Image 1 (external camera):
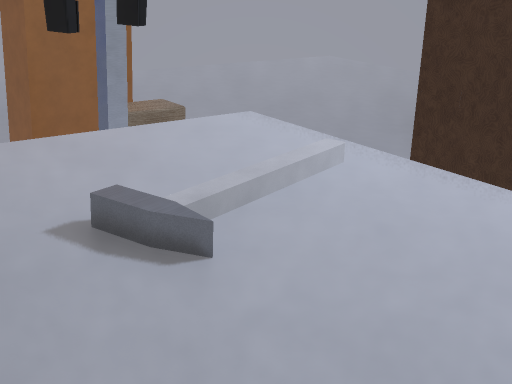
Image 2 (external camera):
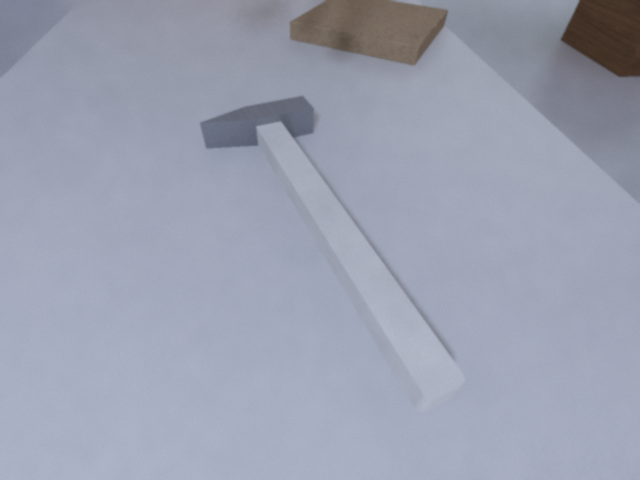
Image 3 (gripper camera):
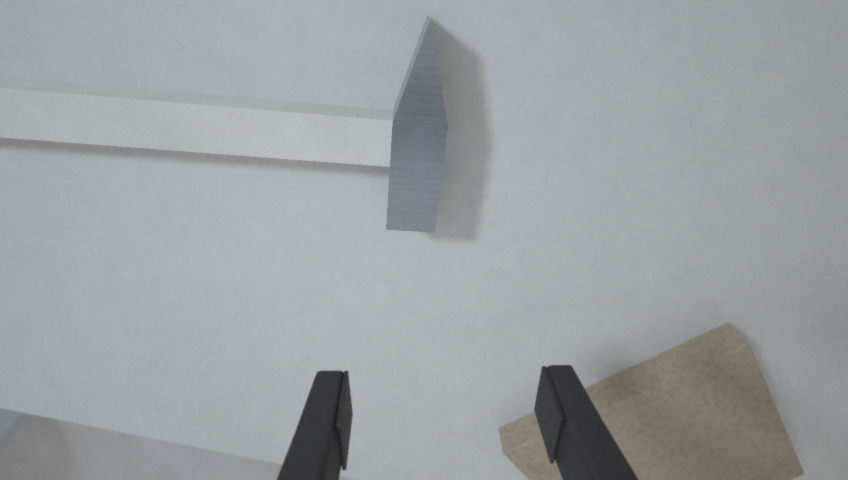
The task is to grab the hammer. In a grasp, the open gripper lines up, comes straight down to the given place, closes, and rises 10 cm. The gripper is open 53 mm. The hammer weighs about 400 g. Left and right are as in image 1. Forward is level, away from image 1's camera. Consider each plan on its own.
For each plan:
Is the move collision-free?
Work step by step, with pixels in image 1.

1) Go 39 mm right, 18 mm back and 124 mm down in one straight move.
Path of the gripper's tip: (99, 28) to (159, 229)
Height above the table: 132 mm to 8 mm
After 121 mm, a finger hits the hammer at (169, 199).
Answer: No

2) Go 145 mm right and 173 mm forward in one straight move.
Path of the gripper's tip: (99, 28) to (313, 14)
Height above the table: 132 mm to 132 mm
Nothing is in the way.
Answer: Yes

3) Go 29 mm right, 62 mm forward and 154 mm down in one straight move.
Path of the gripper's tip: (99, 28) to (160, 226)
Height above the table: 132 mm to -22 mm
After 119 mm, a finger hits the hammer at (128, 188).
Answer: No

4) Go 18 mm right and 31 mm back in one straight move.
Path of the gripper's tip: (99, 28) to (118, 34)
Height above the table: 132 mm to 132 mm
Nothing is in the way.
Answer: Yes

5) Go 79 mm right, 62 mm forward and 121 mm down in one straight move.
Path of the gripper's tip: (99, 28) to (226, 187)
Height above the table: 132 mm to 11 mm
After 148 mm, a finger hits the hammer at (191, 187).
Answer: No
